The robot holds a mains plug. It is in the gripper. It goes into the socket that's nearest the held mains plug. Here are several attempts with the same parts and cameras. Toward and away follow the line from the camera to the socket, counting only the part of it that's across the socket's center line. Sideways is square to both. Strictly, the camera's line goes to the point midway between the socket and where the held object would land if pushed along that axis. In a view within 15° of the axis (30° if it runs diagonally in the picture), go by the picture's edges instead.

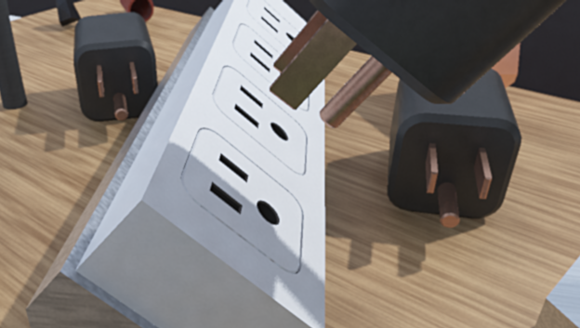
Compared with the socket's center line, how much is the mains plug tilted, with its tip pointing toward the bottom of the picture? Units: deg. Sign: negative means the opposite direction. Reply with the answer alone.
3
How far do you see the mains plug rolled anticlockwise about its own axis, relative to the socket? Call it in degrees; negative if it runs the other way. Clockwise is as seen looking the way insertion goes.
0
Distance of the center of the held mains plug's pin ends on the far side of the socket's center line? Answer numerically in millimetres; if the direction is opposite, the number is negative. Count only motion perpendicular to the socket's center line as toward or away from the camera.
-2.2
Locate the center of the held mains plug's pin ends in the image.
x=303, y=103
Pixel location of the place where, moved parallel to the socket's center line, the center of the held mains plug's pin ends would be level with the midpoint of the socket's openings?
x=225, y=179

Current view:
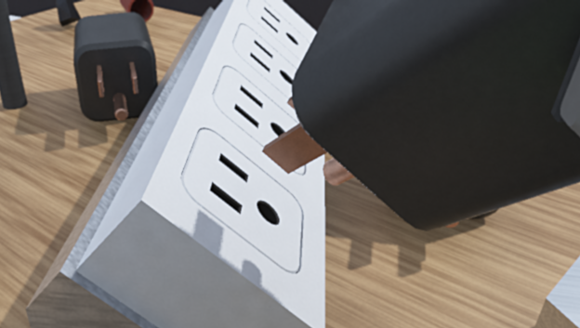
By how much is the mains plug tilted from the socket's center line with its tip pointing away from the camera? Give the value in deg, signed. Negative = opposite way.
23
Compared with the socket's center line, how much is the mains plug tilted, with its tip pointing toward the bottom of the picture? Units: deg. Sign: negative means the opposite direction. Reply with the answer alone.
-9
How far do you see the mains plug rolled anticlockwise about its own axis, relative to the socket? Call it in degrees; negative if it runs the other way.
0
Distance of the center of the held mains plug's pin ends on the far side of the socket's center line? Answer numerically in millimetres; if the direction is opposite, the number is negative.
-12.4
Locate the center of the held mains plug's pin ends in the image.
x=307, y=153
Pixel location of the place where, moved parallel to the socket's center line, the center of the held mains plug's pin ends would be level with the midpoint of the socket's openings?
x=232, y=221

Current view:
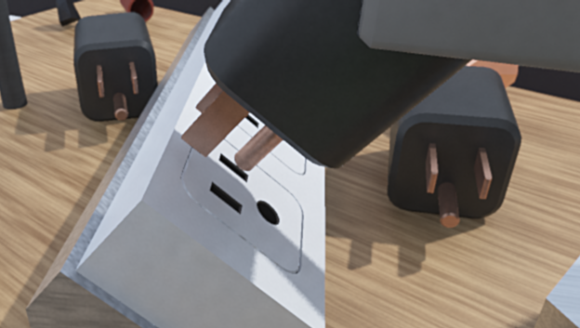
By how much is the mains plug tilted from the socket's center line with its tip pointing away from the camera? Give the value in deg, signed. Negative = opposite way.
4
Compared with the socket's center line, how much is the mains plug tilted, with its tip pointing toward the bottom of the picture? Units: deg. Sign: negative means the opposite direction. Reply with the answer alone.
0
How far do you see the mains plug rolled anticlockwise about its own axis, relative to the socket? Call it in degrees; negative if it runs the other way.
0
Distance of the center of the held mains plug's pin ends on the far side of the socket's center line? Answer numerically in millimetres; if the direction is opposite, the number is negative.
-4.7
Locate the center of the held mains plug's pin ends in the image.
x=219, y=146
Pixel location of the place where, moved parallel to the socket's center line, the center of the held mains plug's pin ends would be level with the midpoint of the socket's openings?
x=202, y=164

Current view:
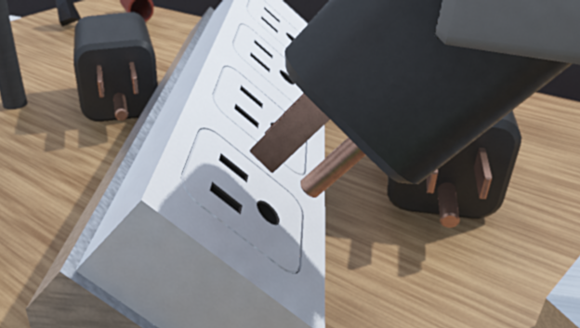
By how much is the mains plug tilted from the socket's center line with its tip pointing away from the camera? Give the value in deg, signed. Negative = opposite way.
-2
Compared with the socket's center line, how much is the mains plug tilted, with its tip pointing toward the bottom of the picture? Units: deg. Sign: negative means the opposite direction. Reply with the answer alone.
1
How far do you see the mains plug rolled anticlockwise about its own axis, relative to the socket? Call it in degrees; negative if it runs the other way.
-13
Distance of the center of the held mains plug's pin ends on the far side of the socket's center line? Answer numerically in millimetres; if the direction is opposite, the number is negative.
-3.5
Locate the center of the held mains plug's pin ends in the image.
x=286, y=169
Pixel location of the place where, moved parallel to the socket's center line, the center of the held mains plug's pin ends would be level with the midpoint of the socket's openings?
x=246, y=206

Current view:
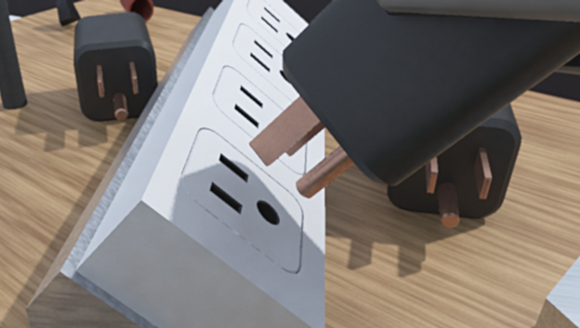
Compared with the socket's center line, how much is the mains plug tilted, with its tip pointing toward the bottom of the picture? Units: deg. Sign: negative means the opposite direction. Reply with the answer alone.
-2
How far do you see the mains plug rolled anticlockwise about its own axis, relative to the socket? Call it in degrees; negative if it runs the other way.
-26
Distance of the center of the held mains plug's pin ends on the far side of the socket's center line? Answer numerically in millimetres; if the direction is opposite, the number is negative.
3.8
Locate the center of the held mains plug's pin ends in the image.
x=284, y=169
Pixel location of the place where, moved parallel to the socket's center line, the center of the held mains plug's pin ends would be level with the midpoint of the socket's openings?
x=257, y=194

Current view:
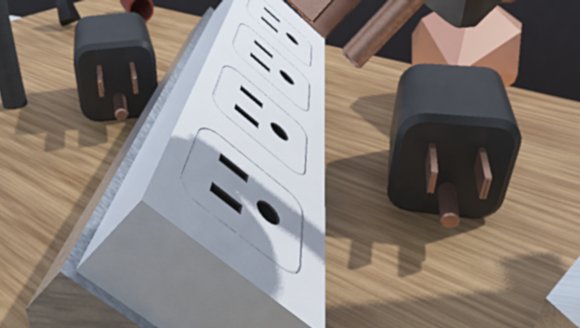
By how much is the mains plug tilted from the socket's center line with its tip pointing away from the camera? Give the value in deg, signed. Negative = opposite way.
-14
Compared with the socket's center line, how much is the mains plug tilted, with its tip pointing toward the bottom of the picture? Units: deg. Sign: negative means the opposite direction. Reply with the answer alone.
3
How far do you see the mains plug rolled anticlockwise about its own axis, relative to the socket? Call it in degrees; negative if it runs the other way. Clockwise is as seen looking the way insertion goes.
-28
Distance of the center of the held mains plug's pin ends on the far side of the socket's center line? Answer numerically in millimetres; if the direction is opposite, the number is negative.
-3.6
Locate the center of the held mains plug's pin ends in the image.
x=325, y=39
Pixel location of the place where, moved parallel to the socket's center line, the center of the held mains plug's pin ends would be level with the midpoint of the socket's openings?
x=205, y=163

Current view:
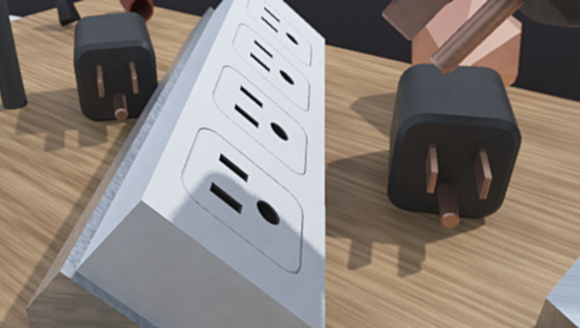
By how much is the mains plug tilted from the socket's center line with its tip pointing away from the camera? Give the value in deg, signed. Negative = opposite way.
-7
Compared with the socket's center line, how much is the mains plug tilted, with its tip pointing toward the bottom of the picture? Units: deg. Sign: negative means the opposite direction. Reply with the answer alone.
3
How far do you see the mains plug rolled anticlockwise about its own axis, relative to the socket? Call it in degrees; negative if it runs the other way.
-12
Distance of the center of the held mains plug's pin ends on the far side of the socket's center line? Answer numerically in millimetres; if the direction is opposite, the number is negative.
6.2
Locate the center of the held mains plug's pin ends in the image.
x=414, y=45
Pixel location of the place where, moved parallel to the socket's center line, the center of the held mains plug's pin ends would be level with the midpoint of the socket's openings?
x=258, y=188
